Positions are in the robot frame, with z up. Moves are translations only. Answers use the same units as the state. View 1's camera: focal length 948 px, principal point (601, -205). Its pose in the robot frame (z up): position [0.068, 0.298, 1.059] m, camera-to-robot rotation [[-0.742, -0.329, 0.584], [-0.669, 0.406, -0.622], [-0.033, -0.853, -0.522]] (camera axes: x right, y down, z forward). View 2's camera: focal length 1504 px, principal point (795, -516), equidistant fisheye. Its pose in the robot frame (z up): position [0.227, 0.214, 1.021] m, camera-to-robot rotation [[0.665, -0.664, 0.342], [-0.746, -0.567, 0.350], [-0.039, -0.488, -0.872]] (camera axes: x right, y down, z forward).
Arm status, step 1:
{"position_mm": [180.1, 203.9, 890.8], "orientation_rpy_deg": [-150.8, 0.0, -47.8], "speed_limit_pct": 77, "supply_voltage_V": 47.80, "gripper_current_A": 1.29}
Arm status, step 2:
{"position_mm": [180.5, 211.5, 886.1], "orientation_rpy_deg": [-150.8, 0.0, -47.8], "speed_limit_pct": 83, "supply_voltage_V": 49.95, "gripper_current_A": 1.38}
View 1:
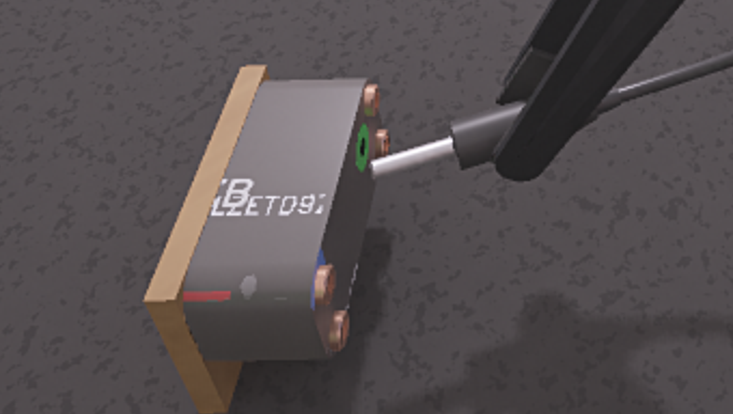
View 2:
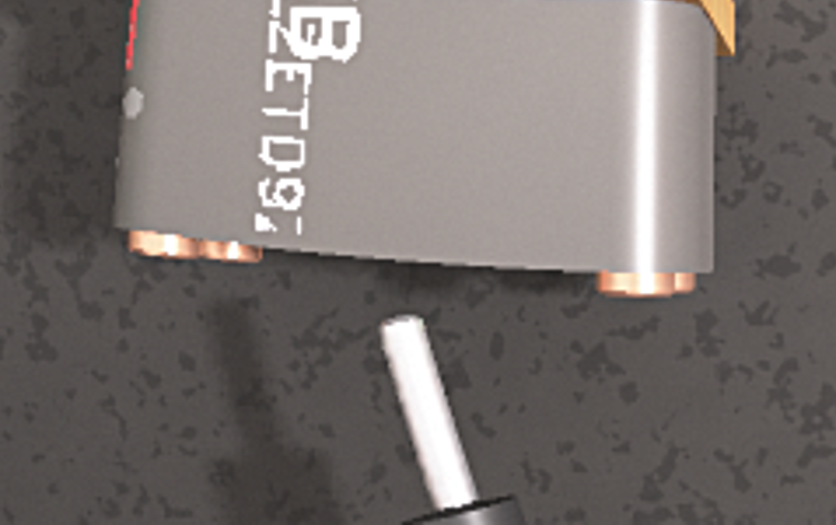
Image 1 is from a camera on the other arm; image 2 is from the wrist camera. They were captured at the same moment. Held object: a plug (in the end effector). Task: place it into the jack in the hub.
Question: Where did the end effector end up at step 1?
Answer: [180.1, 203.9, 890.8]
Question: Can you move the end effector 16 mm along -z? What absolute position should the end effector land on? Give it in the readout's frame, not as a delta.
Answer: [180.5, 211.5, 870.1]
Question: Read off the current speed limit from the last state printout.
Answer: 83%
